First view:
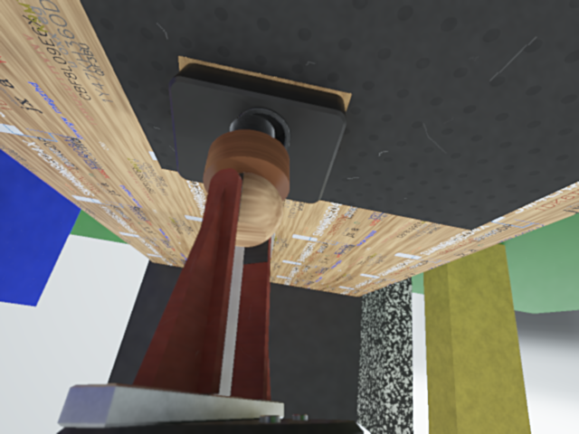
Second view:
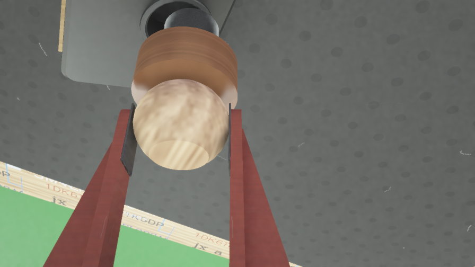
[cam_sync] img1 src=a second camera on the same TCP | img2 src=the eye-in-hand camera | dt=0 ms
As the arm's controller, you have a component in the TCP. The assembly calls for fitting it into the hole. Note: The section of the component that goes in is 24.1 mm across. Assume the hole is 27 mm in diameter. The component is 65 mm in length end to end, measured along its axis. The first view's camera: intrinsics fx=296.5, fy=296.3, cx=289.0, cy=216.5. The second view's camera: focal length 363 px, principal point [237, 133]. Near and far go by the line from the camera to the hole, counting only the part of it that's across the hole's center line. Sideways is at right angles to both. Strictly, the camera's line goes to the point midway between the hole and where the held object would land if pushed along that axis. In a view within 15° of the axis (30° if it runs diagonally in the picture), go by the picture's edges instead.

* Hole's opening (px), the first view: [261, 136]
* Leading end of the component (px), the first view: [252, 132]
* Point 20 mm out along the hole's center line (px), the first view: [255, 156]
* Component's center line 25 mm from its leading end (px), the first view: [249, 166]
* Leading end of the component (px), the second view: [192, 29]
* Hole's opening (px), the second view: [177, 29]
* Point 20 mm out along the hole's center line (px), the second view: [184, 59]
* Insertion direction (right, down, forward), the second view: [-0.23, -0.80, 0.56]
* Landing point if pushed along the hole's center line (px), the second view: [190, 22]
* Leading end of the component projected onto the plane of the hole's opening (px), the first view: [253, 127]

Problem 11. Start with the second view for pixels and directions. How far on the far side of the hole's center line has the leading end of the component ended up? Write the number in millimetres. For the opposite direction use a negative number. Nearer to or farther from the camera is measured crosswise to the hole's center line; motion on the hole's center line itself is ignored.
-2

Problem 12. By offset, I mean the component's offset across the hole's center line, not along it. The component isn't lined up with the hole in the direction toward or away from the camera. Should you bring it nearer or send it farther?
Farther

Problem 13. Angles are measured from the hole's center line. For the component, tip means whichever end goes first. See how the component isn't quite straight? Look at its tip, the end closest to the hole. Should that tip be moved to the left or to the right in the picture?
Left
